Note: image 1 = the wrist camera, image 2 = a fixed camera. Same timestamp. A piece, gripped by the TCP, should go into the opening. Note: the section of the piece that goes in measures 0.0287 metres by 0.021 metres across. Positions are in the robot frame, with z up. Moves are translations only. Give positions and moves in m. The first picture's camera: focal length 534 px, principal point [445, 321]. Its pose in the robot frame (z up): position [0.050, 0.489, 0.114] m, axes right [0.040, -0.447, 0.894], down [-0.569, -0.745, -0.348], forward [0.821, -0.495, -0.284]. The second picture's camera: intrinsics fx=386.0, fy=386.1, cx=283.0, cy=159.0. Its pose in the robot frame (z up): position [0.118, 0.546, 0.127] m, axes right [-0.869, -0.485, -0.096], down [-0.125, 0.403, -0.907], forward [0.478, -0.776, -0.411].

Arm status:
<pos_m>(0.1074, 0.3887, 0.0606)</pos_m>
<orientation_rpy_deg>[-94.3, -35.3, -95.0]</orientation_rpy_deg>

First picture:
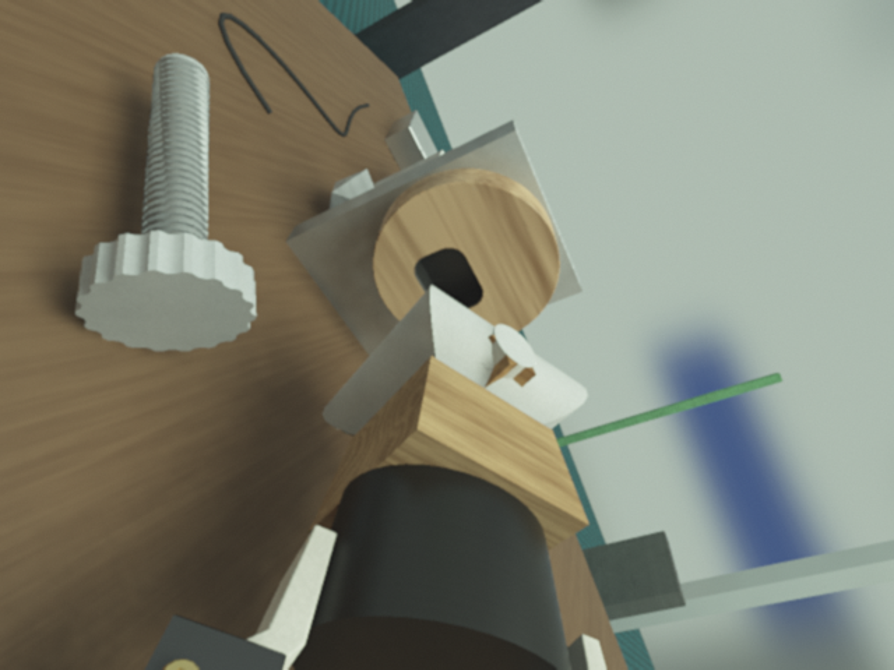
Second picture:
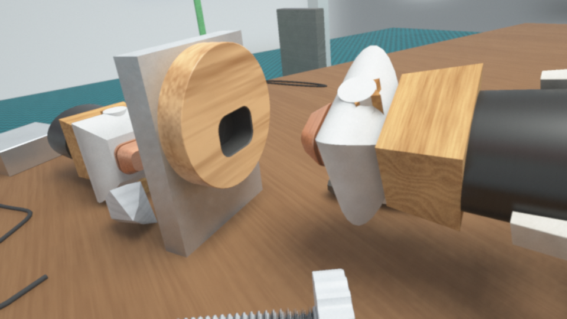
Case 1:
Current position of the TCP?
(0.1074, 0.3887, 0.0606)
